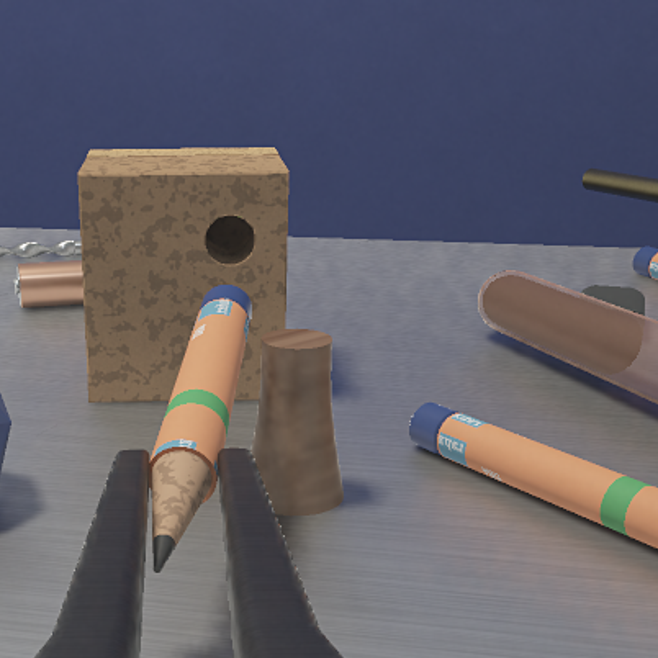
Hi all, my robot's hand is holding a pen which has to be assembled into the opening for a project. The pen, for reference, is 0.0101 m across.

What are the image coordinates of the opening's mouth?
(230, 240)
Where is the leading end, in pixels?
(227, 306)
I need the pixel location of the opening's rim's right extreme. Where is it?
(254, 240)
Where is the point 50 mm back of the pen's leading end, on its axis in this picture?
(197, 418)
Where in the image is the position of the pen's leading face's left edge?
(207, 306)
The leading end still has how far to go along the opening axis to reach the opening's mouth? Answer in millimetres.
Unclear from nearly end-on: roughly 21 to 48 mm. A look from the side would settle it.
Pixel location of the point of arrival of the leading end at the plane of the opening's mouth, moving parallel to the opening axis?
(219, 258)
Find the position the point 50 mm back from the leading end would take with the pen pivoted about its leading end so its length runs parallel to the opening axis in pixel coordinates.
(241, 391)
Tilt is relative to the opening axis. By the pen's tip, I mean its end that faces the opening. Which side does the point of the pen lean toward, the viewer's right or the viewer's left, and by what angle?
The viewer's right, 8°
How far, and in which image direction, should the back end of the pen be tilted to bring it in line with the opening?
8° to the right
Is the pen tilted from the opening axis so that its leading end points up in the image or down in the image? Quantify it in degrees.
up, 5°
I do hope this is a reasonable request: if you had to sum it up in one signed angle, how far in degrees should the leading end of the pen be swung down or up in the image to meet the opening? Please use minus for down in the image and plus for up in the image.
-5°
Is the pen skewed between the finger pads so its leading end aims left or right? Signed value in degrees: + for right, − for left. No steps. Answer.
8
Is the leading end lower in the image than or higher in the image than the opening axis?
lower
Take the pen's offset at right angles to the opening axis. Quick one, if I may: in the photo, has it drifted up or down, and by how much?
Down, 4 mm
